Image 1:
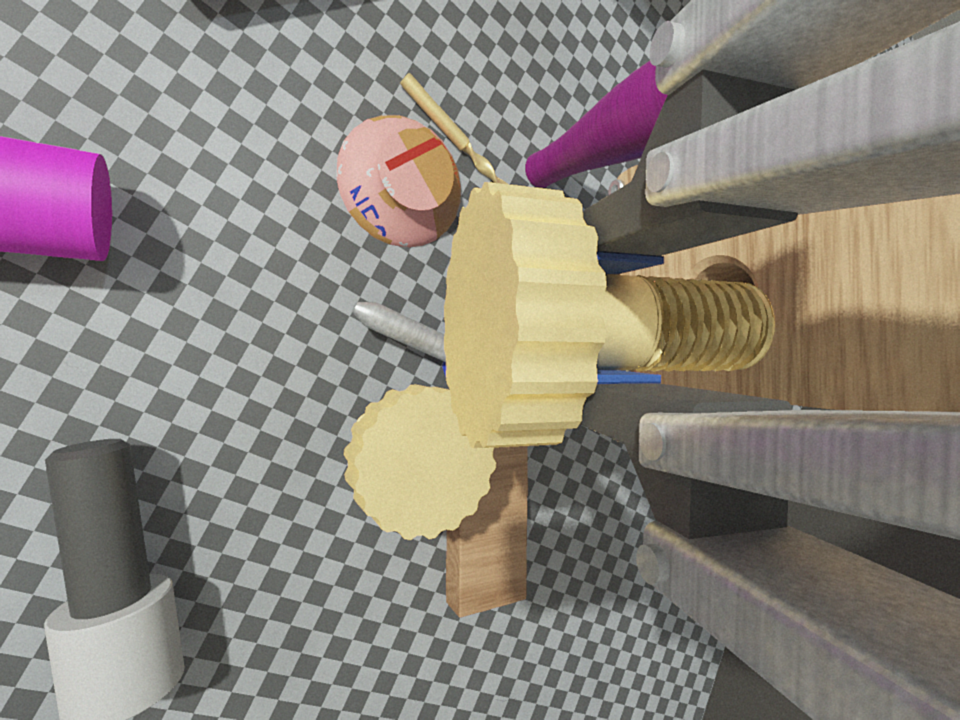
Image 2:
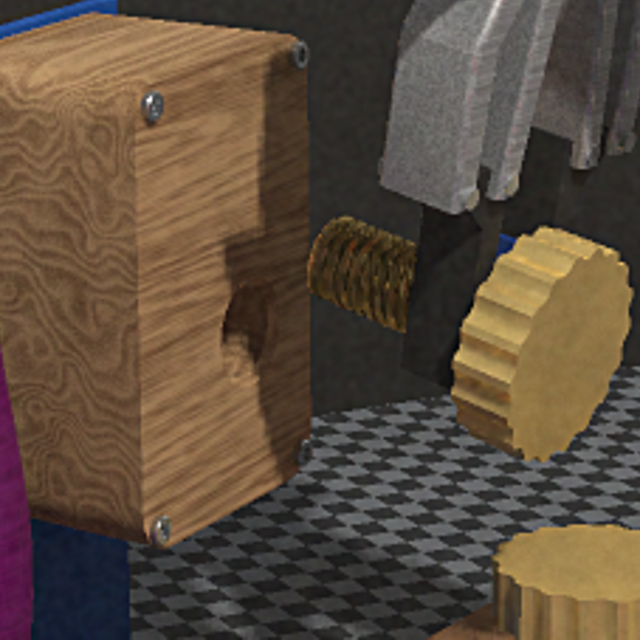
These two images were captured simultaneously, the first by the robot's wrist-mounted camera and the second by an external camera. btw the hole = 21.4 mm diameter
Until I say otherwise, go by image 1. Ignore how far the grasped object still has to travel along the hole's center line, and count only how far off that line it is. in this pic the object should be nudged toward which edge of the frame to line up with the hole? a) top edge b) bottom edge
a
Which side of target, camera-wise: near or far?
Near.
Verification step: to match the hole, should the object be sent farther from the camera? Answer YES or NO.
YES
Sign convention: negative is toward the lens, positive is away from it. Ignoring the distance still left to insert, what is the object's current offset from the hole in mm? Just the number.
-19
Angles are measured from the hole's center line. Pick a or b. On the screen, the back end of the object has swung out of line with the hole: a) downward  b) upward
b
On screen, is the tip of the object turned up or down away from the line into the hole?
down
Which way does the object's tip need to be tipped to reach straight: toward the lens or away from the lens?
Away from the lens, by 11°.
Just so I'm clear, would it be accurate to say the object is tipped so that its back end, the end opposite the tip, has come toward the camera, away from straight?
No
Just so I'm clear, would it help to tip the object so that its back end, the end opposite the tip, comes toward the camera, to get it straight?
Yes
